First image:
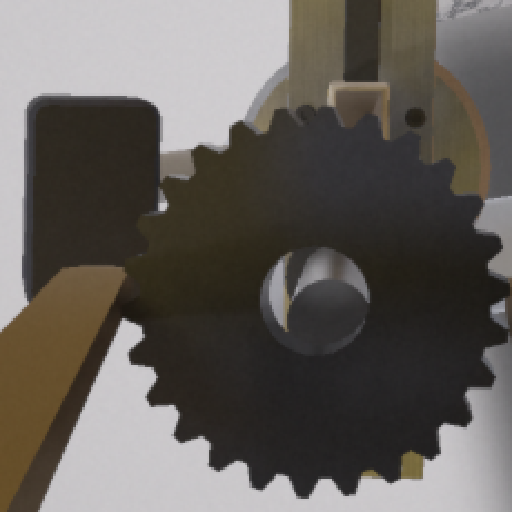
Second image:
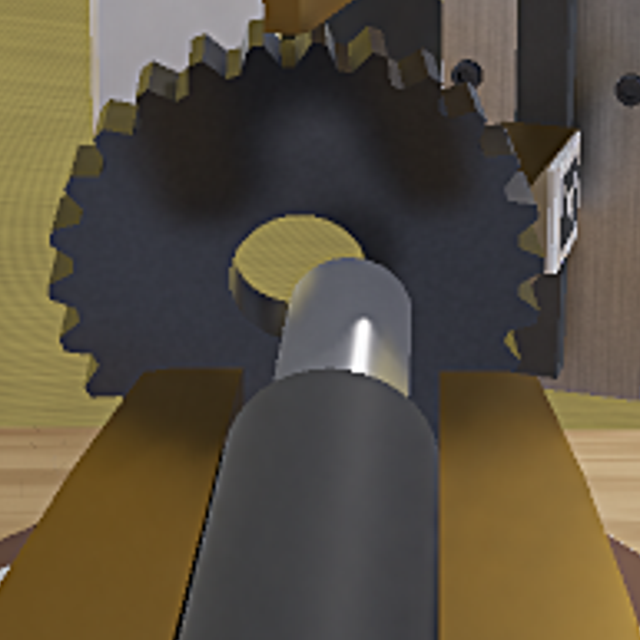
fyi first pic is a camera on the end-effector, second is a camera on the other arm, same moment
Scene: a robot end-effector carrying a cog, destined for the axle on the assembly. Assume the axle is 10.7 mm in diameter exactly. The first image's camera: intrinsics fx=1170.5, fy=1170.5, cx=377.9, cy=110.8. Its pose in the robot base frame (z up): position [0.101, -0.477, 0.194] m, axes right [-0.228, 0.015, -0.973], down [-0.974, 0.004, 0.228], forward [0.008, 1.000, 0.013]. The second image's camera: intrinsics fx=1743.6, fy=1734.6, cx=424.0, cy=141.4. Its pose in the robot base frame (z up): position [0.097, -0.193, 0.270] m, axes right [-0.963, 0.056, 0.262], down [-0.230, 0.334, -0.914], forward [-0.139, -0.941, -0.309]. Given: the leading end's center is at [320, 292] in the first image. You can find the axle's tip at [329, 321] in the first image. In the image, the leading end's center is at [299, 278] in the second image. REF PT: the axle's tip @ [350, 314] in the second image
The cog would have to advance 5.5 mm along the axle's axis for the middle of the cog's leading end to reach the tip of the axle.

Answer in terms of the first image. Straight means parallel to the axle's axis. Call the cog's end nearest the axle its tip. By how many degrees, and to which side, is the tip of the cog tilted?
1.5° to the right
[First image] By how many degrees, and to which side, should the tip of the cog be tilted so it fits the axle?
1.5° to the left
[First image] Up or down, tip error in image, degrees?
Down 5.7°
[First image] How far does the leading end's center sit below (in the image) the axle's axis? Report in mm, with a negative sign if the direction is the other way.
-4.8
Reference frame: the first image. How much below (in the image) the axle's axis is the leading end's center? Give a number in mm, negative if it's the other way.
-4.8
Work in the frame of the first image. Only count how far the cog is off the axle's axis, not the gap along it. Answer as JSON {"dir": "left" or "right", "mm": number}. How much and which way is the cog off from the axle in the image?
{"dir": "left", "mm": 0.8}
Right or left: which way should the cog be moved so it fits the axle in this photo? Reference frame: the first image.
right
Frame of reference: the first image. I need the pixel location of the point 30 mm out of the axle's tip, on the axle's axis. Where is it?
[314, 394]
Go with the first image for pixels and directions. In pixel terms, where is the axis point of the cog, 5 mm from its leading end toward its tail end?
[316, 297]
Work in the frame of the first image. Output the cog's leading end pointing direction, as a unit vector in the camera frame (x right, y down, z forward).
[0.03, 0.04, 1.00]
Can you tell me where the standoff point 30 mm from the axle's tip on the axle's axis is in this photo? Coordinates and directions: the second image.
[364, 192]
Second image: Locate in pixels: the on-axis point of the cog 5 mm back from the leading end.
[298, 255]
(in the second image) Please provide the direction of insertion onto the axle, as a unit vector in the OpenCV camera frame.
[-0.01, 0.33, -0.95]
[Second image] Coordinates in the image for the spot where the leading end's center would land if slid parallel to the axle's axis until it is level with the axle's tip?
[294, 303]
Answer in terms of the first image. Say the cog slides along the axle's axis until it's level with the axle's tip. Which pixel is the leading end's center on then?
[323, 283]
